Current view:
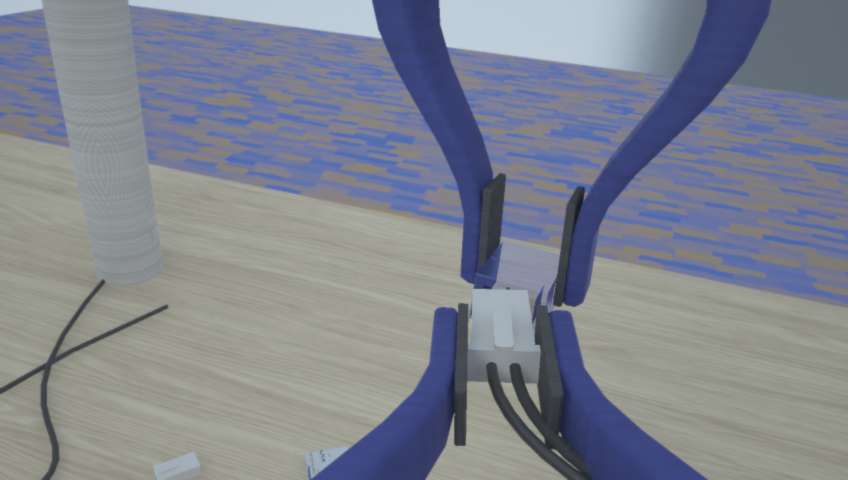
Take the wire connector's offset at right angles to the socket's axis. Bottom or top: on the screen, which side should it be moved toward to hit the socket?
bottom
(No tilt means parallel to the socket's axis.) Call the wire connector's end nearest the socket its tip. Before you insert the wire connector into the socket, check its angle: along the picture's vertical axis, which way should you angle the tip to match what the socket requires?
Down
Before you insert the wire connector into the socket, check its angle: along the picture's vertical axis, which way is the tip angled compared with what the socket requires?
Up
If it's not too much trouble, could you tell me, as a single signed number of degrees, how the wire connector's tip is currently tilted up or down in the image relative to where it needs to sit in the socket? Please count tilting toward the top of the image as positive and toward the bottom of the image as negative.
+6.7°
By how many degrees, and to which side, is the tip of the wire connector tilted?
18.0° to the left
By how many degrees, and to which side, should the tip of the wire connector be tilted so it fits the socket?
18.0° to the right
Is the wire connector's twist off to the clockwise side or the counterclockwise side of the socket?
counterclockwise
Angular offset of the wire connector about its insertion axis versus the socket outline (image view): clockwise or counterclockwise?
counterclockwise
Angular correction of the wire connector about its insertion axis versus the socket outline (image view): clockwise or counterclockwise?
clockwise
